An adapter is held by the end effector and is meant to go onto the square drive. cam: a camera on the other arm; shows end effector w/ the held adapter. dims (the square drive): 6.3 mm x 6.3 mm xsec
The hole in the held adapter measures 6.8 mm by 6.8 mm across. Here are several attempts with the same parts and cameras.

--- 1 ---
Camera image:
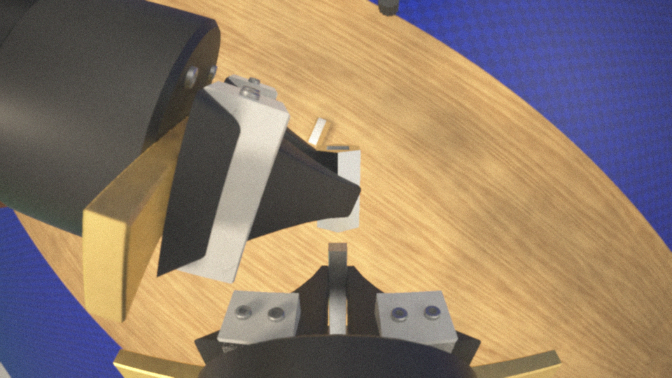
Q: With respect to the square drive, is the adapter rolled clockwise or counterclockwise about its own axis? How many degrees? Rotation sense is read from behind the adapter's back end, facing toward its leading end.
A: 0.0 degrees
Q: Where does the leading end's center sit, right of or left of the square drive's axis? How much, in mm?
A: right, 0.1 mm
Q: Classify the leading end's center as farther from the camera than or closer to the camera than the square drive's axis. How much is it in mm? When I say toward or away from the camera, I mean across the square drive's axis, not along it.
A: farther, 0.1 mm
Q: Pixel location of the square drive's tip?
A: (337, 246)
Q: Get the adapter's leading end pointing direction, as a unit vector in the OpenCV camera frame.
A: [0.00, 0.95, 0.30]
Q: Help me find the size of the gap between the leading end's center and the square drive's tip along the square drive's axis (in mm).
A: 8.5 mm

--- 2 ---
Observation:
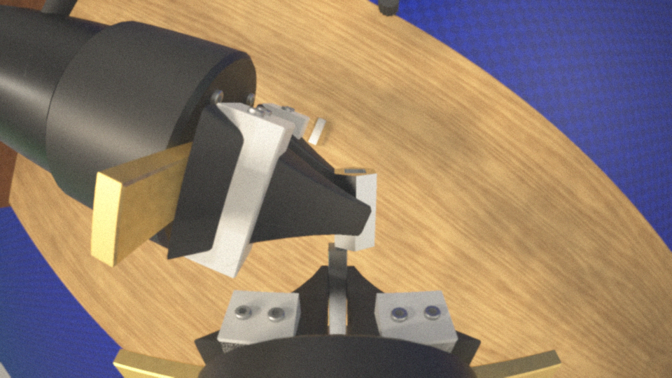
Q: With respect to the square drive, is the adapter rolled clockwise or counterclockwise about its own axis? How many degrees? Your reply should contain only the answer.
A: 0.0 degrees
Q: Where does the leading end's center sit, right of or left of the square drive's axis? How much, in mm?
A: right, 5.4 mm
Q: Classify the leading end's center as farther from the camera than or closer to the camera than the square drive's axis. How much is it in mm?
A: farther, 2.2 mm
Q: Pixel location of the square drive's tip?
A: (337, 246)
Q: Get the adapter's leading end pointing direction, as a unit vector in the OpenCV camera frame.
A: [0.00, 0.97, 0.25]
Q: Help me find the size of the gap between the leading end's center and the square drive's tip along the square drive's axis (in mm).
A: 0.5 mm

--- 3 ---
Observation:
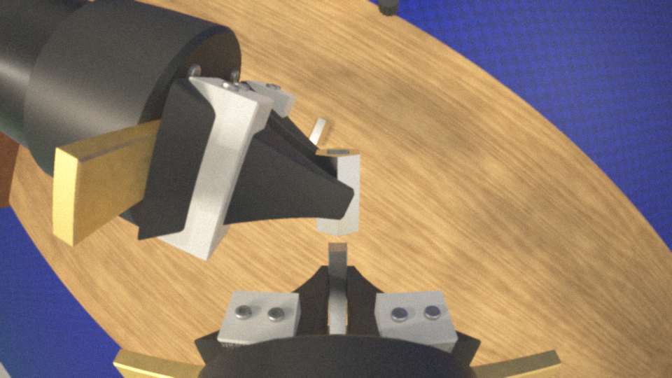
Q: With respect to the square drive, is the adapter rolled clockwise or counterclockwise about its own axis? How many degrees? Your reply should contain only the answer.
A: 0.0 degrees
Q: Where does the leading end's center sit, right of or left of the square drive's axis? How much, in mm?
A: 0.0 mm
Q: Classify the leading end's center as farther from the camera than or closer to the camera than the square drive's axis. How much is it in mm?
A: 0.0 mm
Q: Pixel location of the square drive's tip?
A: (337, 246)
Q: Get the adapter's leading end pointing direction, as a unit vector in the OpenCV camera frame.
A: [0.00, 0.95, 0.30]
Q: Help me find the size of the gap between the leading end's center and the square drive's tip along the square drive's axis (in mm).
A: 7.3 mm
